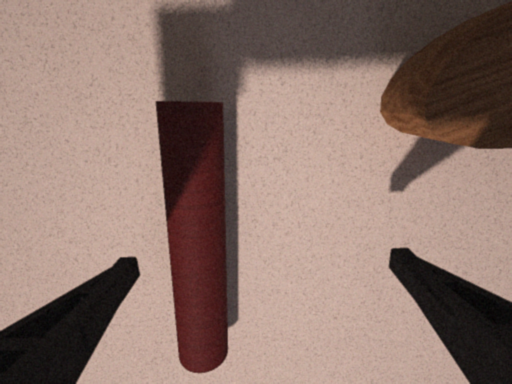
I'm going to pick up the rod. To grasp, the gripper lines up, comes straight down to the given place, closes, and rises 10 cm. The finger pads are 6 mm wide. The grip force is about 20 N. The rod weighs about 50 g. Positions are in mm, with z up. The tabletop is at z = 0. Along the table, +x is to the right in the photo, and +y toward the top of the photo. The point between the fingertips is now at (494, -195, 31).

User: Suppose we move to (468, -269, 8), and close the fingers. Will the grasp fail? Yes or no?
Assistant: Yes
